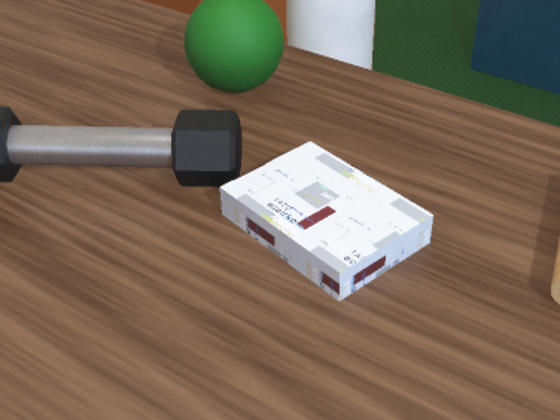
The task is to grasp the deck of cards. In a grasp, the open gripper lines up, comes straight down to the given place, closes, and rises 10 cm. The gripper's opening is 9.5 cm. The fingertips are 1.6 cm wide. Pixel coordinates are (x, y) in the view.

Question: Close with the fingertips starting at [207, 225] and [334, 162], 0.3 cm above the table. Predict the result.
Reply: It's held firmly, and lifts cleanly.
